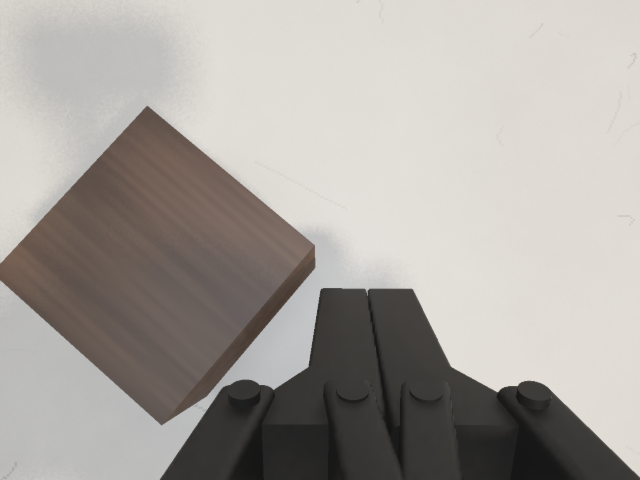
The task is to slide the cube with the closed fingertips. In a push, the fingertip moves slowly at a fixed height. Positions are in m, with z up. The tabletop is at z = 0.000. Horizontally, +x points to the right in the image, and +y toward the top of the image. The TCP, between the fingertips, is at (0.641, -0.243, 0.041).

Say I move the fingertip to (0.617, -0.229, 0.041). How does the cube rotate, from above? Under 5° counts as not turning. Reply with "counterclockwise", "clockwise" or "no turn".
counterclockwise
